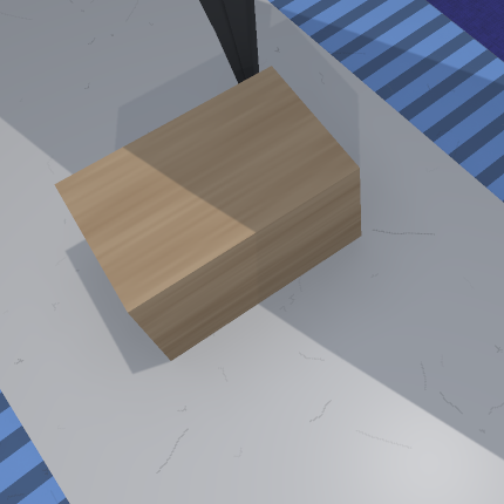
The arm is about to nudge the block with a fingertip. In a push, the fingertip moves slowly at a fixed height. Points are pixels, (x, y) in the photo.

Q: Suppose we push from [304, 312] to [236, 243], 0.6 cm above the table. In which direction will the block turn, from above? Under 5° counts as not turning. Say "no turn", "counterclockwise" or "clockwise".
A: no turn
